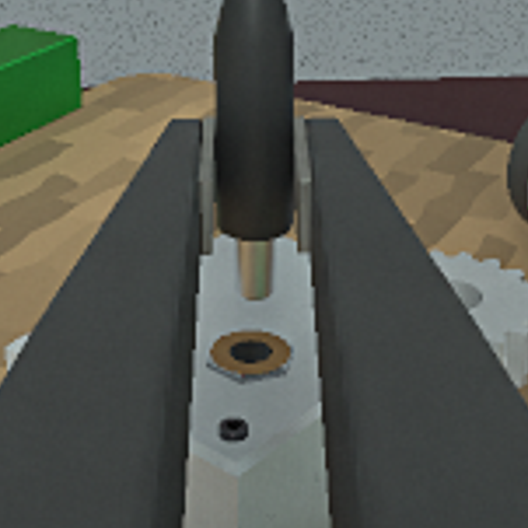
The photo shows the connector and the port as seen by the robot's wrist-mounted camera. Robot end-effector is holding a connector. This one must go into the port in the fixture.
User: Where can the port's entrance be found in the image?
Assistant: (250, 351)
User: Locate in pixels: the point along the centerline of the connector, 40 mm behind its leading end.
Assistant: (253, 20)
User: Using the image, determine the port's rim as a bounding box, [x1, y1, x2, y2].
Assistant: [229, 340, 272, 363]
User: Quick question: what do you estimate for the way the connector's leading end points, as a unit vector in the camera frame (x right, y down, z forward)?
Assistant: [0.01, 0.92, 0.39]
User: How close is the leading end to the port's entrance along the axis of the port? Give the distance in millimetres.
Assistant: 10 mm
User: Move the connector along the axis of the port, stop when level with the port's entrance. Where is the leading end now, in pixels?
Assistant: (255, 357)
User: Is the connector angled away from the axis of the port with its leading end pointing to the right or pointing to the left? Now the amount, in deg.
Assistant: 0.0°
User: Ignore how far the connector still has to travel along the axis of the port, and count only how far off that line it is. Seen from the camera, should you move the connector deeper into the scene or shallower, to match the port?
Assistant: Deeper
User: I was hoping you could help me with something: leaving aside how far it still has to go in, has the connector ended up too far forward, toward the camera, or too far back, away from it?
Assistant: forward
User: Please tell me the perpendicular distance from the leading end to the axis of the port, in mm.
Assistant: 2 mm
